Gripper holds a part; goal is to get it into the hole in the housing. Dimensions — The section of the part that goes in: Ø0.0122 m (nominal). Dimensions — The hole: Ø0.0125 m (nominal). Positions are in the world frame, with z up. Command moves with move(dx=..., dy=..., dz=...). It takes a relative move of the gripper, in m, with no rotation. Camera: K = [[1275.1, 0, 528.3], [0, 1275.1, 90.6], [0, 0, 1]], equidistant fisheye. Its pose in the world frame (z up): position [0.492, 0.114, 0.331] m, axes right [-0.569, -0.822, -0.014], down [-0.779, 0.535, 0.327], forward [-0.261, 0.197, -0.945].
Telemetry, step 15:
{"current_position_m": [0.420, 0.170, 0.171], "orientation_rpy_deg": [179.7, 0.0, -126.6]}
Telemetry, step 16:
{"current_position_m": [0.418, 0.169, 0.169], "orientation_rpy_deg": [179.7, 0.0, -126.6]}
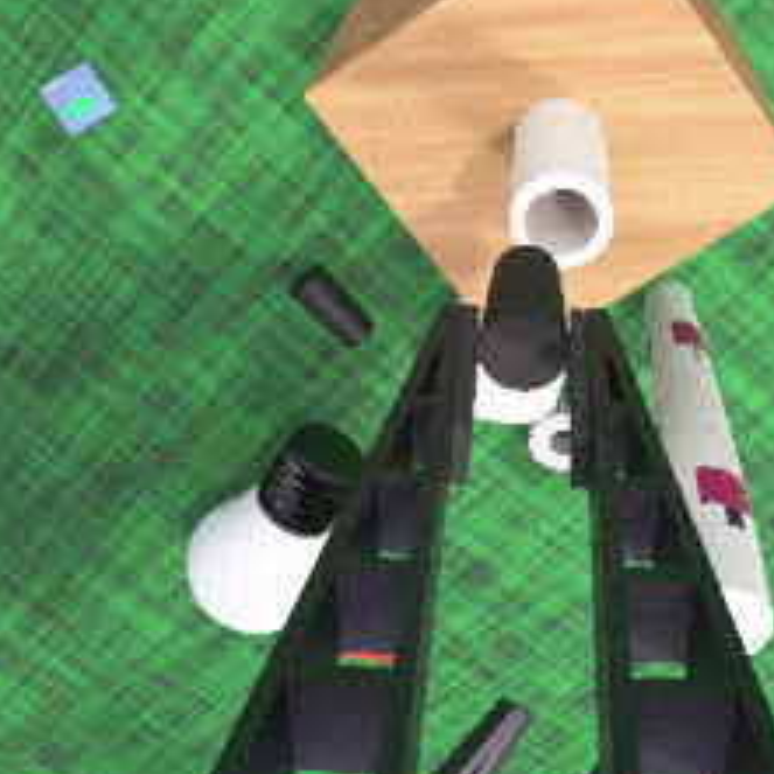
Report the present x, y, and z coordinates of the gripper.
[0.418, 0.169, 0.169]
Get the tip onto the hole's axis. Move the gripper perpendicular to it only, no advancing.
move(dx=0.000, dy=-0.007, dz=0.000)
